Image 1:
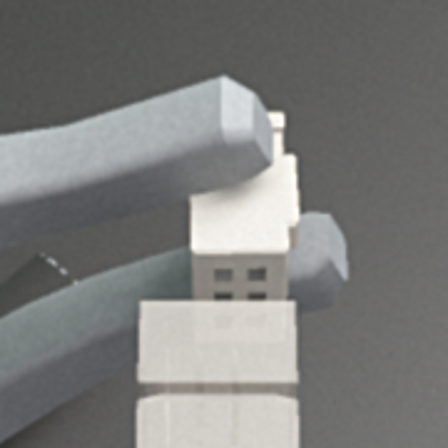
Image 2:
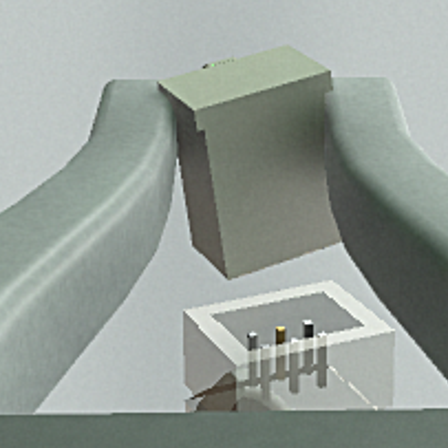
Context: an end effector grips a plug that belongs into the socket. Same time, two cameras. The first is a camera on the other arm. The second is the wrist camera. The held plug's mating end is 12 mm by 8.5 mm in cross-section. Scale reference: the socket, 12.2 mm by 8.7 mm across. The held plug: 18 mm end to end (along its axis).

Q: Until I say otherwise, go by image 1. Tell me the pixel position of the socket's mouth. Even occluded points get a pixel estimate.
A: (217, 357)
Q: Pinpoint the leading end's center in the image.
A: (239, 298)
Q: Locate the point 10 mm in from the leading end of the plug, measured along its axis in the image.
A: (236, 222)
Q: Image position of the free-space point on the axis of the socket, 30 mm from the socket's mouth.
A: (217, 99)
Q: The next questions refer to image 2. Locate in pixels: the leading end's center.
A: (267, 245)
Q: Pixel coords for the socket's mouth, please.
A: (287, 320)
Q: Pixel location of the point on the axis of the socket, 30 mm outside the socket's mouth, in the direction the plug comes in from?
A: (286, 17)
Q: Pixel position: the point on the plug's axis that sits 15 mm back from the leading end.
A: (246, 101)
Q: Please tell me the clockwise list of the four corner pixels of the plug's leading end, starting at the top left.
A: (192, 248), (303, 211), (343, 243), (228, 282)
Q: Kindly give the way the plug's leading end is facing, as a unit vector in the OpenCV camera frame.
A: [0.12, 0.92, 0.38]
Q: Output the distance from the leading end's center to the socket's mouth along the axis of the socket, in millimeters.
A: 7.2 mm
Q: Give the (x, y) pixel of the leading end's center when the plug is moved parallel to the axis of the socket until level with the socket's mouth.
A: (267, 314)
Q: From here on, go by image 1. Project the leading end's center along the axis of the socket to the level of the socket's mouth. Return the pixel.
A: (240, 364)
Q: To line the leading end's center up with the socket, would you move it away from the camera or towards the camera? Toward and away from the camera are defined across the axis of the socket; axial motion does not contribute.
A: Towards
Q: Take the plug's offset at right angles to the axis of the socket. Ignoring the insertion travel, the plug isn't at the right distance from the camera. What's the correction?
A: Bring it closer to the camera.
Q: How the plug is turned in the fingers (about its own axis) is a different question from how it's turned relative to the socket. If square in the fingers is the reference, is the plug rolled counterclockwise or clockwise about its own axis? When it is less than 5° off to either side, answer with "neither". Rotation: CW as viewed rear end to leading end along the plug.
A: Counterclockwise
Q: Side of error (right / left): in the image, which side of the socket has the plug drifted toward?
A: Right
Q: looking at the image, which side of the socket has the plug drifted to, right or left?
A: right
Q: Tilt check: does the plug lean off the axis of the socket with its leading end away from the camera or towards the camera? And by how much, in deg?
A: Towards, 8°
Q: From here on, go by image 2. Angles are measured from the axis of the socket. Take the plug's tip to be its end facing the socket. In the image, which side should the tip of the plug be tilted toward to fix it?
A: Left
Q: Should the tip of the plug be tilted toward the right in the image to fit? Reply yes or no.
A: no
